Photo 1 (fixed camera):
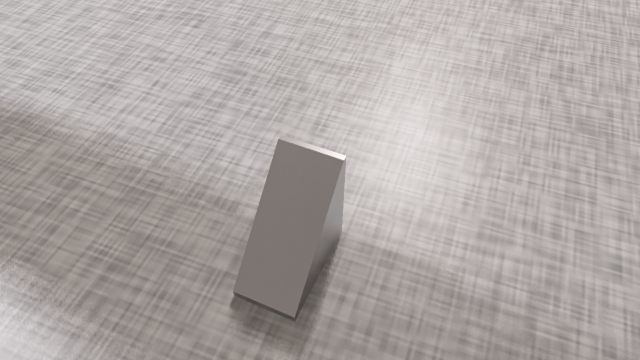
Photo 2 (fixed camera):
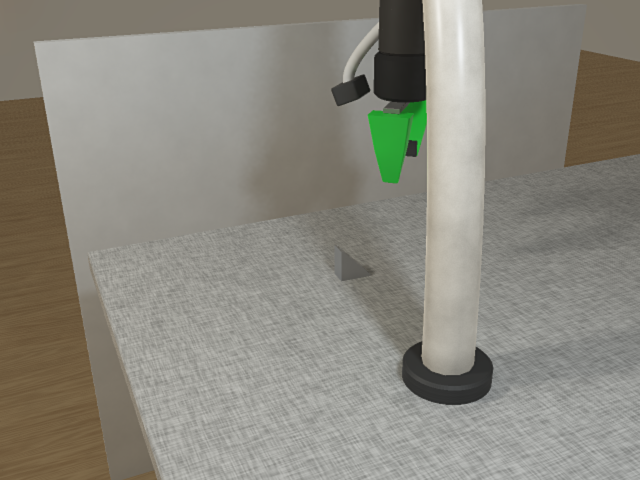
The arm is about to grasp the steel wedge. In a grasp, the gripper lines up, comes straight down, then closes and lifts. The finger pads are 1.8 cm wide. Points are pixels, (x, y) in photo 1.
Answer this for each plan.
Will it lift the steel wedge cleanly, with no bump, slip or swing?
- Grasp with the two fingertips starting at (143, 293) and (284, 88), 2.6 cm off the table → No.
